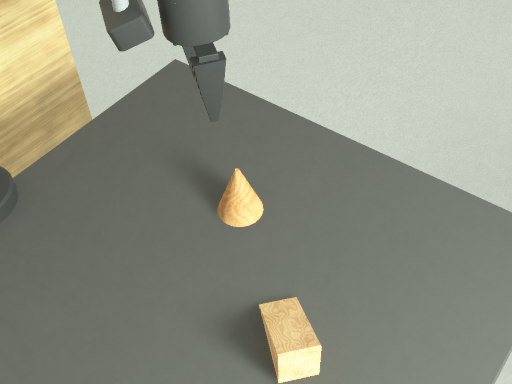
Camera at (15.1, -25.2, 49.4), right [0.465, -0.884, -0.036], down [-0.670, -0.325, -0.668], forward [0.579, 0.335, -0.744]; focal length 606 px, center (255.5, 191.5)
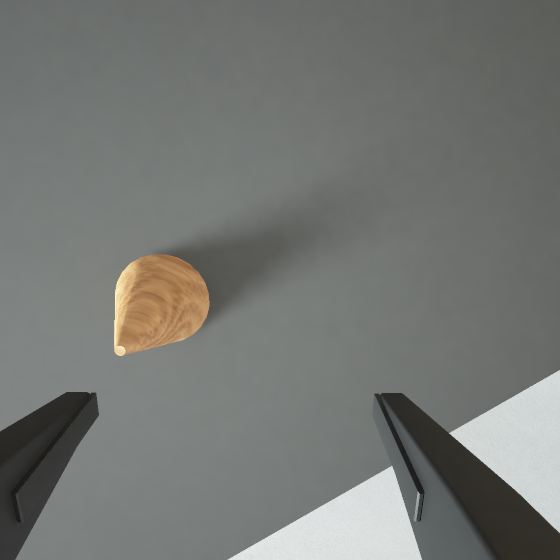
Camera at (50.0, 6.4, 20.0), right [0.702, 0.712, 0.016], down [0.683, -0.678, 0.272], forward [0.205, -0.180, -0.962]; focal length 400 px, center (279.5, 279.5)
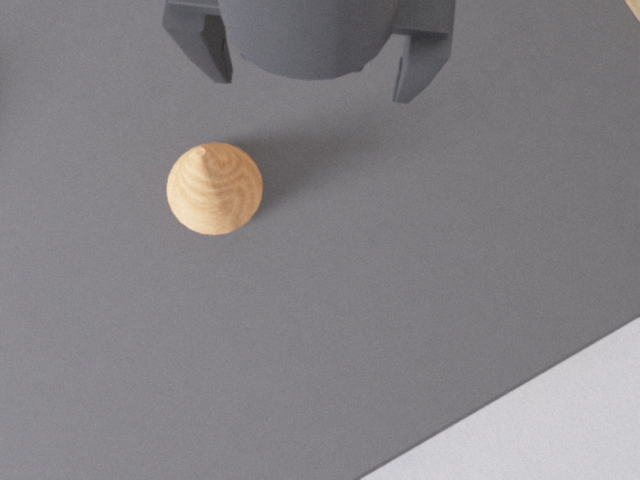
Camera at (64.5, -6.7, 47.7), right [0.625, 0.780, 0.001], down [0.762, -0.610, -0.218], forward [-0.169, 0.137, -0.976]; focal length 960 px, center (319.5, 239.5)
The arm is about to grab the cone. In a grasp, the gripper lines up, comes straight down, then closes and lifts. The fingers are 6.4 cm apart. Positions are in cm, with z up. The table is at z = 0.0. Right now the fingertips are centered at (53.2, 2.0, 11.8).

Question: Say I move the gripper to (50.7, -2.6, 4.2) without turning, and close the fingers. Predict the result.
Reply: It's held firmly, and lifts cleanly.

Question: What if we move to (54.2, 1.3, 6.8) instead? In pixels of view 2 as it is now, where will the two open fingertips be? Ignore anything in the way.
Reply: (166, 353) and (342, 354)

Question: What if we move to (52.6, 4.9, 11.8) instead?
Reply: (163, 303) and (457, 305)

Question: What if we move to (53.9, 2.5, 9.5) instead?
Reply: (162, 364) and (382, 365)

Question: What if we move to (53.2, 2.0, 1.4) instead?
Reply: (189, 280) and (321, 281)

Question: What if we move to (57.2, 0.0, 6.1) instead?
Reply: (206, 415) and (365, 415)

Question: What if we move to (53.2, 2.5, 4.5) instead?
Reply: (181, 293) and (338, 294)

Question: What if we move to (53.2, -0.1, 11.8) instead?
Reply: (43, 457) and (308, 457)

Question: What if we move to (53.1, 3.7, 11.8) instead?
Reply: (142, 355) and (425, 357)
